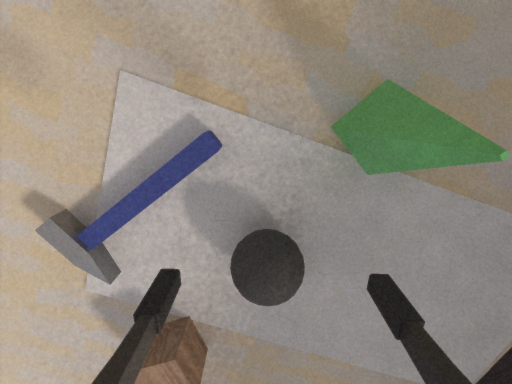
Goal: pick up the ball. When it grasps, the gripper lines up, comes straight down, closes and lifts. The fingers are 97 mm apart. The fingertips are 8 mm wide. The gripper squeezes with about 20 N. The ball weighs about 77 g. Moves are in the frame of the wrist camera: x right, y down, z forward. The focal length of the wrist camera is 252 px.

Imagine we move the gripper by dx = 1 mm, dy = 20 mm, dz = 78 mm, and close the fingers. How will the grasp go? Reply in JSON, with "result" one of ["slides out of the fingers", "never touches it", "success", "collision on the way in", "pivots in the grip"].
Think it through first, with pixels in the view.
Open fingertips: (210, 269) and (327, 272)
Their height above the table: 38 mm
Way in: clear.
The fingers overlap it by 25 mm from their tips.
Width at the pads: 60 mm
Once gripped, the pads press on it about 10° from head-on.
Weight: about 77 g
Center of mass: (267, 266), 1 mm horizontally from the middle of where it's gripped
The pads can hold that.
Answer: {"result": "success"}
